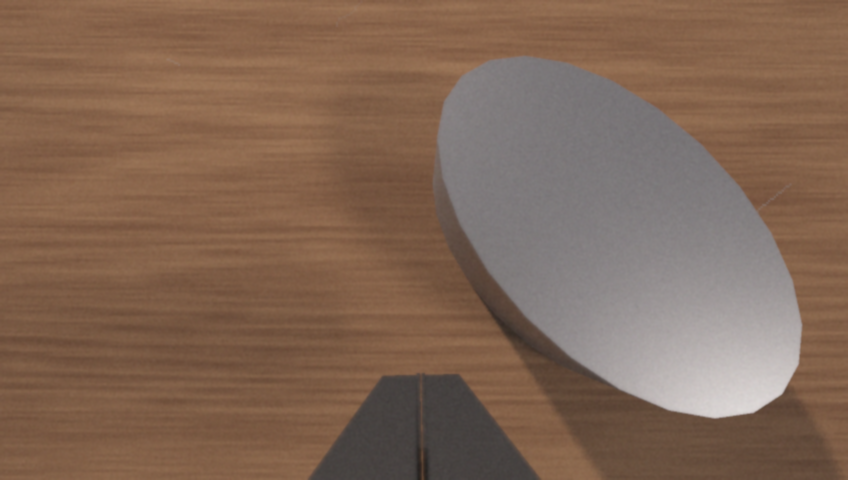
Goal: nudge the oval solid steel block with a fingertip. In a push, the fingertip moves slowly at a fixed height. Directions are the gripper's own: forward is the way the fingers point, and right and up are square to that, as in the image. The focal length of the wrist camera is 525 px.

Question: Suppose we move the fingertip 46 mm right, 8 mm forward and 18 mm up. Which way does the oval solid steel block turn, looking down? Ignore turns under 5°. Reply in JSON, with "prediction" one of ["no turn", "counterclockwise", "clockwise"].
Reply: {"prediction": "counterclockwise"}

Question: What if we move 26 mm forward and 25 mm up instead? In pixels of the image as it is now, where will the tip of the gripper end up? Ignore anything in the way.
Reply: (418, 229)

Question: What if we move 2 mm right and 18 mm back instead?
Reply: (435, 455)

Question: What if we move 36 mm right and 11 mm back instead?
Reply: (636, 423)

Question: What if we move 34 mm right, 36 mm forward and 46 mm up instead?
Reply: (561, 127)

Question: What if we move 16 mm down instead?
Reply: (422, 465)

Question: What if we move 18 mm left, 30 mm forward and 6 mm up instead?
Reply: (345, 303)
